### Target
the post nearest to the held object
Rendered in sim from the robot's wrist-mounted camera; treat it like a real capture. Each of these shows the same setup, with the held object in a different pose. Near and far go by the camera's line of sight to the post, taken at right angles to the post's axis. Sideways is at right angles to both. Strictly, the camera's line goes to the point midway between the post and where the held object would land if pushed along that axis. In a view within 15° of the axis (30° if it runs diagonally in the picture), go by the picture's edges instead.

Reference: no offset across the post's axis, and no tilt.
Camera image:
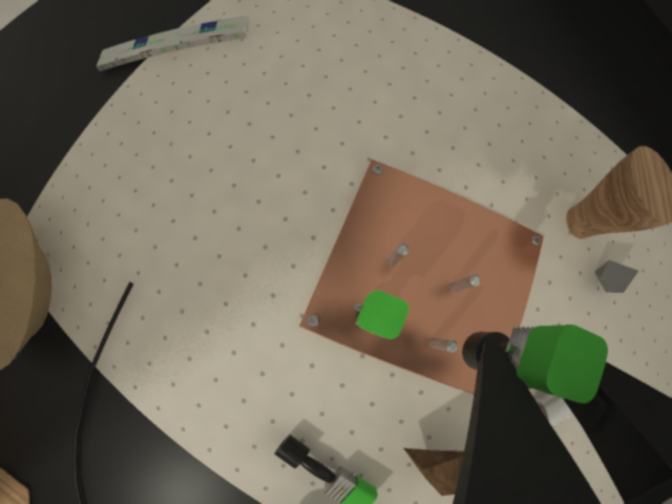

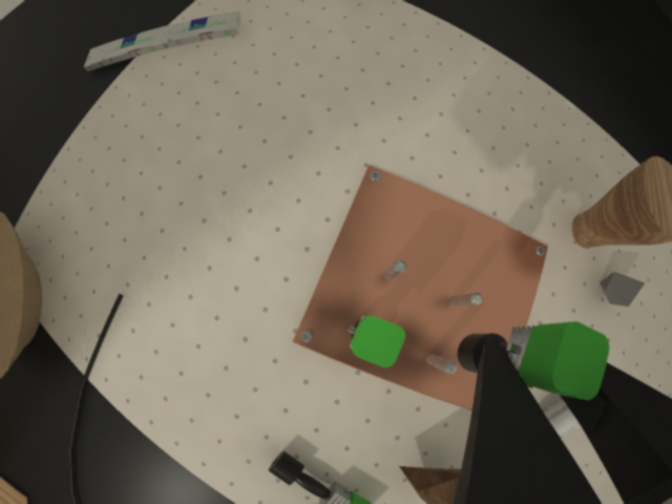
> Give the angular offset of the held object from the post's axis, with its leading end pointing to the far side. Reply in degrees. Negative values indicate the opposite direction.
-2
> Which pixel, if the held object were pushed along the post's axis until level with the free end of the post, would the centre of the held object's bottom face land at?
x=453, y=347
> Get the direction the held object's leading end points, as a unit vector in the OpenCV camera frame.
[-0.06, 0.22, 0.97]

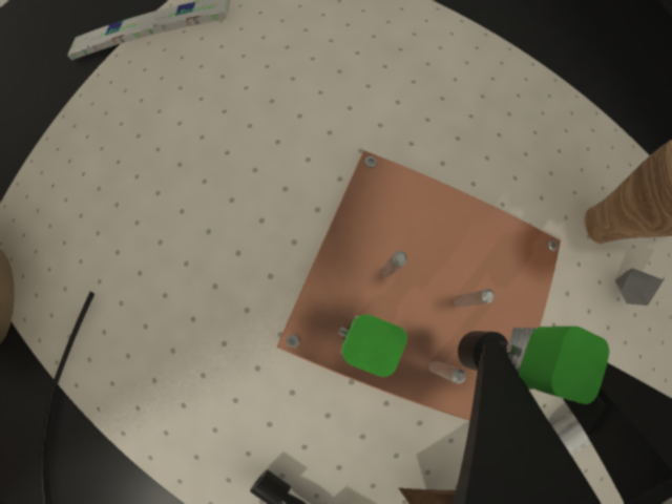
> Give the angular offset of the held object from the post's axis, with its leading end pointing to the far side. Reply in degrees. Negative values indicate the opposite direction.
-2
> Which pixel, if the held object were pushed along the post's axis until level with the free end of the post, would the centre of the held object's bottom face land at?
x=472, y=349
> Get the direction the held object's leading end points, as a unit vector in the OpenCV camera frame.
[-0.05, 0.19, 0.98]

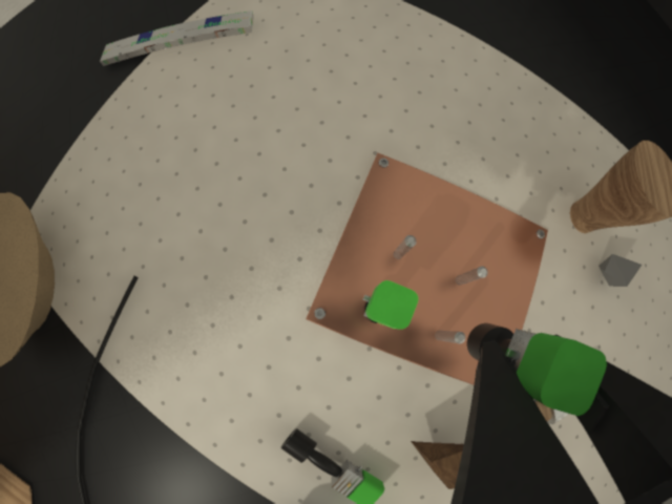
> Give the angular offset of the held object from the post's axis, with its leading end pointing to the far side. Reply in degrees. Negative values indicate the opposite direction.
2
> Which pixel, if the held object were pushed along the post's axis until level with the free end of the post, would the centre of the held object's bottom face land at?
x=457, y=338
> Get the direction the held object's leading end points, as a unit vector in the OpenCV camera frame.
[0.05, 0.10, 0.99]

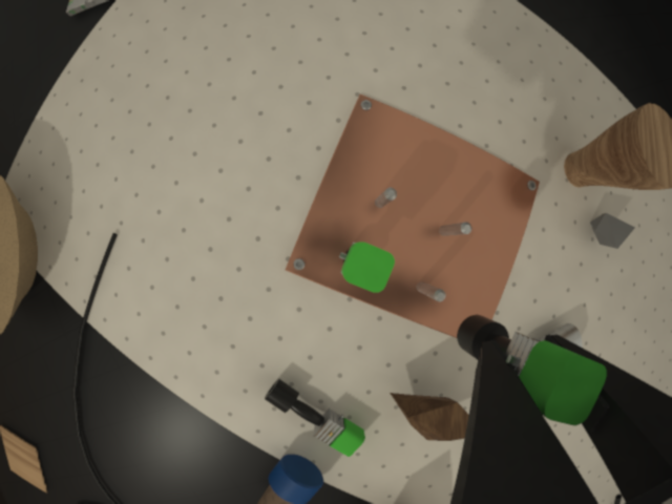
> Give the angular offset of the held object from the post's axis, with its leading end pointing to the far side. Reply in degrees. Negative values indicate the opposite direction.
-2
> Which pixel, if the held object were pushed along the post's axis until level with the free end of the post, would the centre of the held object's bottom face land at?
x=447, y=316
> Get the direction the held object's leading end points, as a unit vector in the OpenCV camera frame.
[-0.05, -0.02, 1.00]

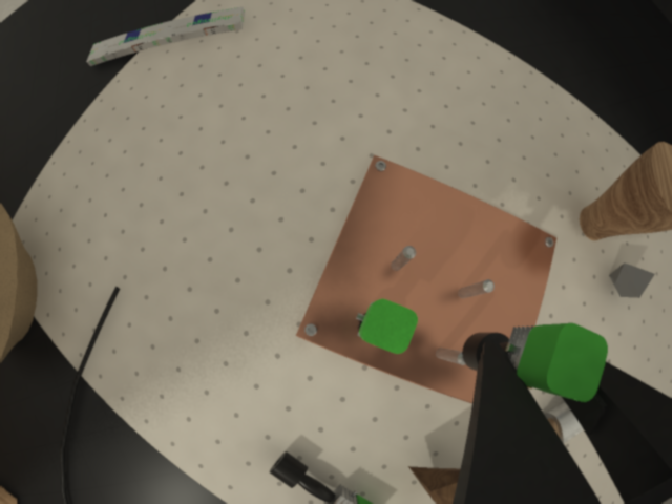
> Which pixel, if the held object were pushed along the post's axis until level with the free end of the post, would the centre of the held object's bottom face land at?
x=464, y=349
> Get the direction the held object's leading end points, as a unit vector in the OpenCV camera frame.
[0.00, 0.21, 0.98]

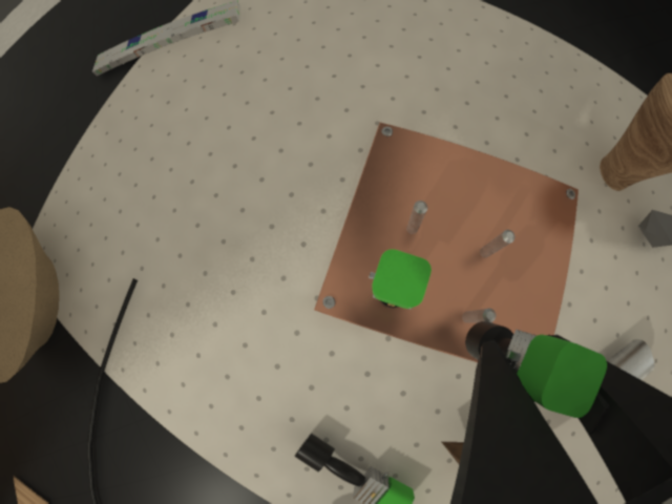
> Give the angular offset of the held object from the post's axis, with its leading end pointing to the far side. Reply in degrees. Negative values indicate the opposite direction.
-5
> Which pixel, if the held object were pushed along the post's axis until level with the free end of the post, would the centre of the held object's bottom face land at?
x=481, y=339
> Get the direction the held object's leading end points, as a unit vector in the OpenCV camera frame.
[0.03, 0.07, 1.00]

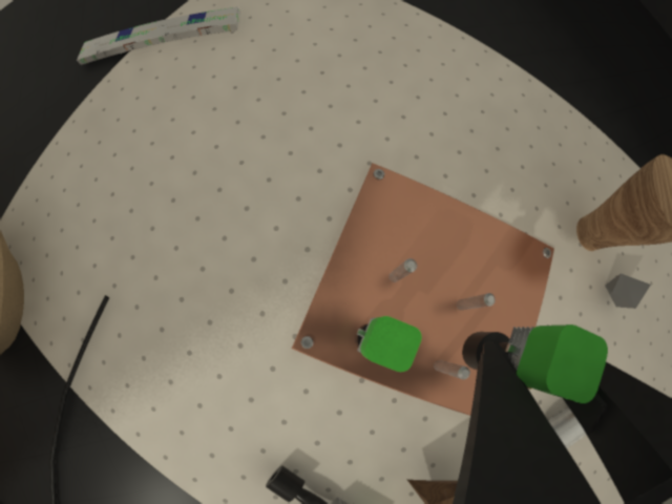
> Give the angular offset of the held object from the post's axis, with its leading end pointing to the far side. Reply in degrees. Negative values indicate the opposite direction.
2
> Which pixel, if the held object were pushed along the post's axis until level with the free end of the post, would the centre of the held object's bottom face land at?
x=464, y=348
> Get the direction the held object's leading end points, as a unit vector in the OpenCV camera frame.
[0.00, 0.20, 0.98]
